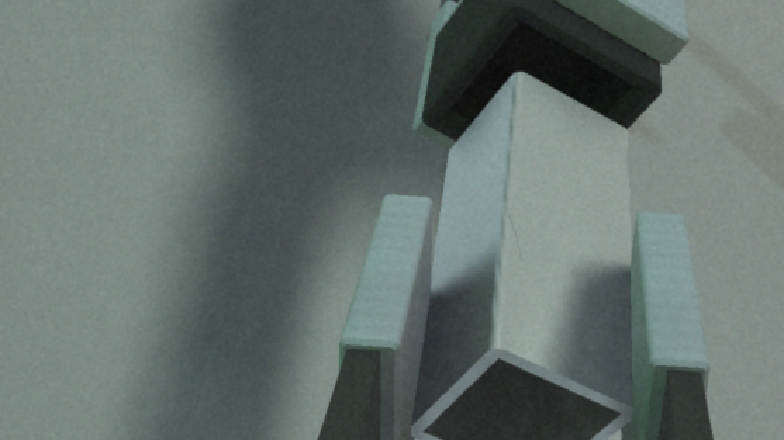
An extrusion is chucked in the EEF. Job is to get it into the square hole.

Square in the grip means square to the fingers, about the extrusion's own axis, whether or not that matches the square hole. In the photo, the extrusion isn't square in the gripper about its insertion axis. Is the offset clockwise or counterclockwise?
Clockwise
